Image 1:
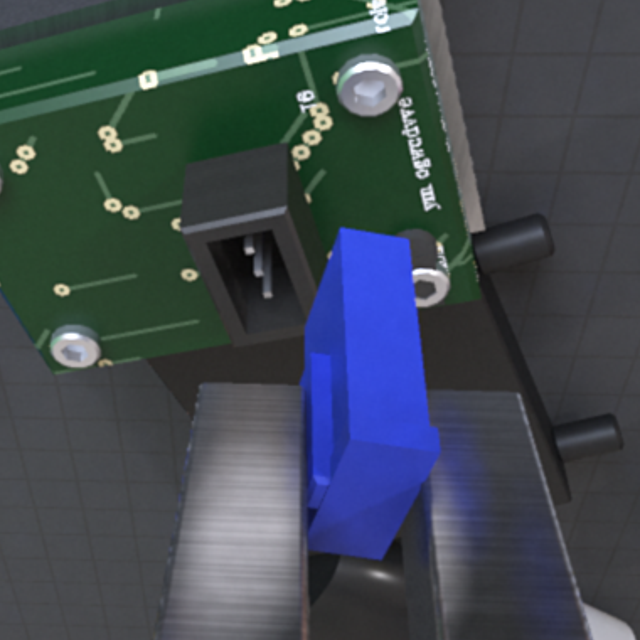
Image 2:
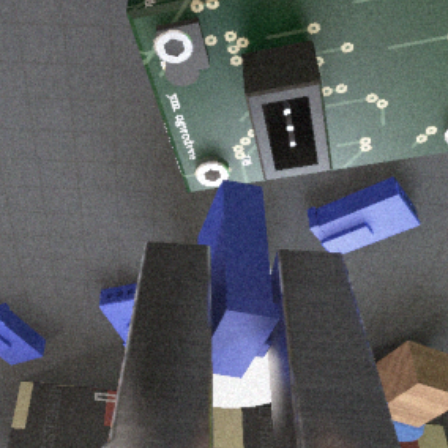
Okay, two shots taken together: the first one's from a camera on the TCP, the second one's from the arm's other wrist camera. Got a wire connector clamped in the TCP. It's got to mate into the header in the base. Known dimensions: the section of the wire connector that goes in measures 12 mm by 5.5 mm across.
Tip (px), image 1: (354, 283)
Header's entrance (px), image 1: (258, 284)
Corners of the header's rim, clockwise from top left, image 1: (205, 242), (271, 229), (308, 323), (246, 334)
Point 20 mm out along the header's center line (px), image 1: (253, 462)
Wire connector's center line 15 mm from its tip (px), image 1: (362, 430)
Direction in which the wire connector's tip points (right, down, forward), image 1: [0.05, -0.70, 0.71]
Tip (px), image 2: (229, 210)
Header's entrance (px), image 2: (291, 135)
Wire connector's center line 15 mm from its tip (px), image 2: (232, 301)
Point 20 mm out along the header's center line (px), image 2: (307, 248)
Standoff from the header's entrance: 7.5 mm
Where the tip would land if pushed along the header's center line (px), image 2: (227, 173)
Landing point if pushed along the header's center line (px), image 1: (350, 223)
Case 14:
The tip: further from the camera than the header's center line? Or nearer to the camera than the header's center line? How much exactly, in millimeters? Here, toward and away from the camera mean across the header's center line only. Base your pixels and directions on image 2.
Further, 6.1 mm
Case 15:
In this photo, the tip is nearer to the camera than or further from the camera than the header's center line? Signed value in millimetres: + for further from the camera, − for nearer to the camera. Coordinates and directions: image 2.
6.1
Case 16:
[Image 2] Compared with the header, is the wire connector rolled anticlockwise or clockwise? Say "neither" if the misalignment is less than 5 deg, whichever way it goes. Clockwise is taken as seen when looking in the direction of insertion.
Clockwise
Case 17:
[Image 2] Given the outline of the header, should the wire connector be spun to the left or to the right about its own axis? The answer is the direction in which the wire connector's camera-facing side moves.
Left
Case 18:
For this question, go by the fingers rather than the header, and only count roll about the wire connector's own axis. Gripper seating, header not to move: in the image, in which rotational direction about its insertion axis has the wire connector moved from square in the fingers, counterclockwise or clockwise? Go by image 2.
Clockwise
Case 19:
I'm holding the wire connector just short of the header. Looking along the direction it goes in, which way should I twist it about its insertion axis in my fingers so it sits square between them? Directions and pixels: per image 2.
Counterclockwise
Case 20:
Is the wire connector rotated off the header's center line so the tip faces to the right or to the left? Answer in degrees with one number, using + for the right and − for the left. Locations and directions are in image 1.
0
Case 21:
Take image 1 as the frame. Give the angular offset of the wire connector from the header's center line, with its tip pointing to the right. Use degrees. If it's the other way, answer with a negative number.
0
